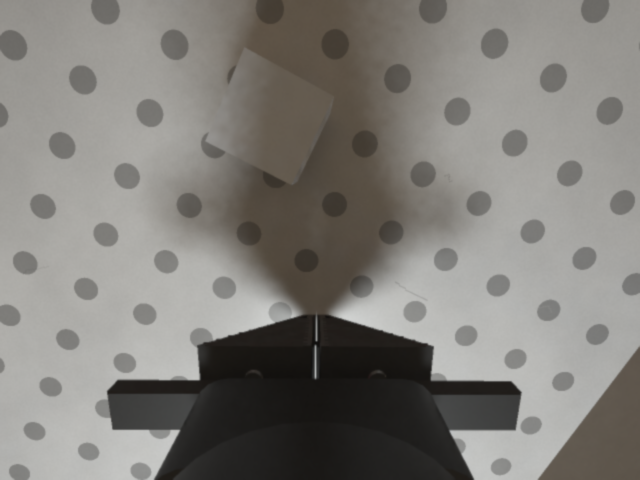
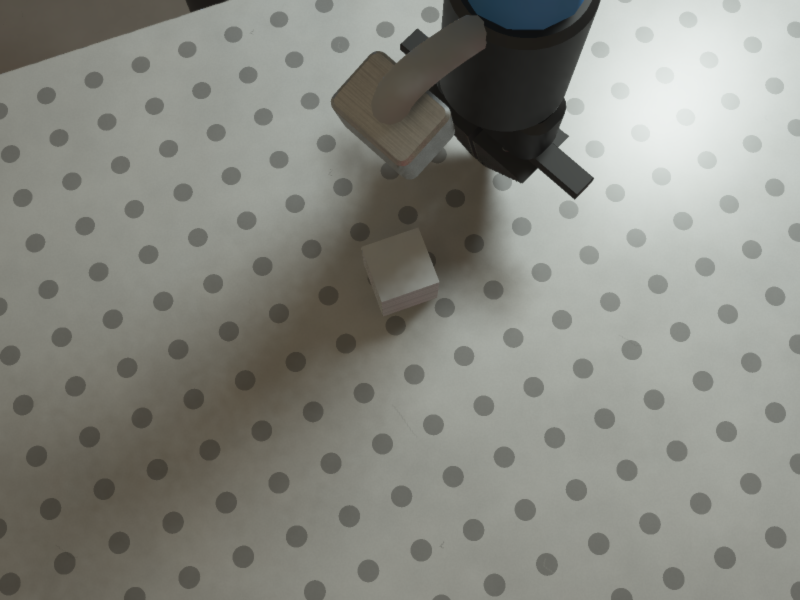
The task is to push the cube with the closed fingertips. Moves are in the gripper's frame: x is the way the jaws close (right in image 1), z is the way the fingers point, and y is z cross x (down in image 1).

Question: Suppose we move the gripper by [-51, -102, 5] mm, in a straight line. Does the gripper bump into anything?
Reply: Yes.

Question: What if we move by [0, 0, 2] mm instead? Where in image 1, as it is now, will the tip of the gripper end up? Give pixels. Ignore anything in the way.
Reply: [316, 326]

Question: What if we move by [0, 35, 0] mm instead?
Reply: [315, 400]
